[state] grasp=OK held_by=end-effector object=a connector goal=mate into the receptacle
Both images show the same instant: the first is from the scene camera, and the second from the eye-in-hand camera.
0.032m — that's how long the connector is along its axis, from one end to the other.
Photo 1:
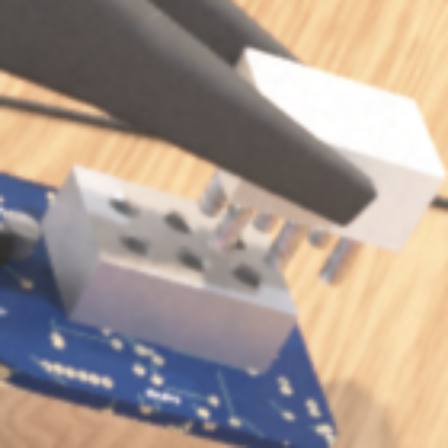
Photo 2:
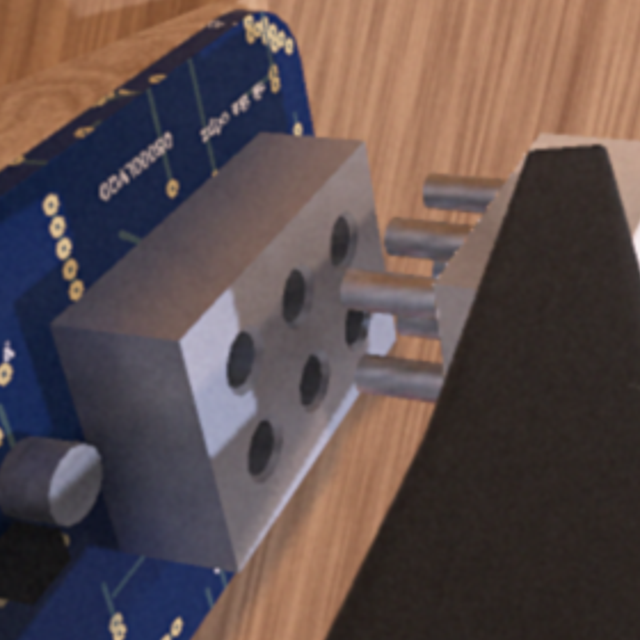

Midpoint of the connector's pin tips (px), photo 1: (268, 244)
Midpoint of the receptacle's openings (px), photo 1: (185, 240)
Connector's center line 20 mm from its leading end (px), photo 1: (315, 163)
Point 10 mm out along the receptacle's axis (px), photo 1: (209, 199)
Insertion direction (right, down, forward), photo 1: [-0.44, 0.79, 0.43]
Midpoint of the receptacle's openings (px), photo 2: (307, 339)
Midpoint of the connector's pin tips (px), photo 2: (398, 277)
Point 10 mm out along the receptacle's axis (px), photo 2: (386, 349)
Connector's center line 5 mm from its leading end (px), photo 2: (435, 281)
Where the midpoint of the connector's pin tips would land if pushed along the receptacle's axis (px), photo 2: (363, 273)
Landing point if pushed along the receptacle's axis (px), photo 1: (257, 263)

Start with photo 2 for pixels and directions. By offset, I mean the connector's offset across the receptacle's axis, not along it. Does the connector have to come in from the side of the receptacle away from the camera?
Yes

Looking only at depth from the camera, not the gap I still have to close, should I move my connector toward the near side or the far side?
Toward the near side.
